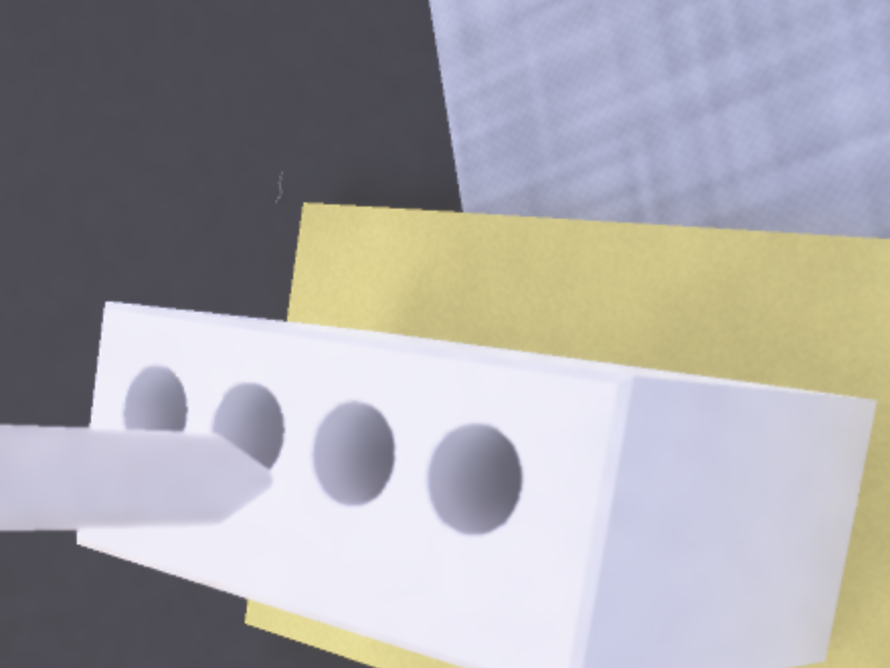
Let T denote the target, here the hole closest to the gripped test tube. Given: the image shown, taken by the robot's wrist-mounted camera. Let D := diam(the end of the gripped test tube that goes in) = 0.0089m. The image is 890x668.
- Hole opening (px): [472, 479]
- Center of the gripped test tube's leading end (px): [264, 480]
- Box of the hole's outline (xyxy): [426, 422, 521, 535]
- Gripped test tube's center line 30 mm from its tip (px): [30, 478]
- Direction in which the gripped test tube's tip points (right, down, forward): [0.74, -0.01, 0.68]
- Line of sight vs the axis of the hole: 35°
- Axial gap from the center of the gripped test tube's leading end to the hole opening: 31 mm
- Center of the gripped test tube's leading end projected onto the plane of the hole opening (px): [451, 482]
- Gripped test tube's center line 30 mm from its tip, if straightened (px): [30, 478]
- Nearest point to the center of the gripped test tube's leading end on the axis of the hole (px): [285, 477]

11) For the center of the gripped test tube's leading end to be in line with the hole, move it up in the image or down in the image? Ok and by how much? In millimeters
0 mm

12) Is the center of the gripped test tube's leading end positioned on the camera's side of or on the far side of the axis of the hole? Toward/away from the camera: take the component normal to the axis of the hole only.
Far side

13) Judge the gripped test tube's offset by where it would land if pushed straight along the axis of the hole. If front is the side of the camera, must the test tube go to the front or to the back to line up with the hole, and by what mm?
To the front, 3 mm.

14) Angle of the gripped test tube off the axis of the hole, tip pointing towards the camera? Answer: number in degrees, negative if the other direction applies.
0
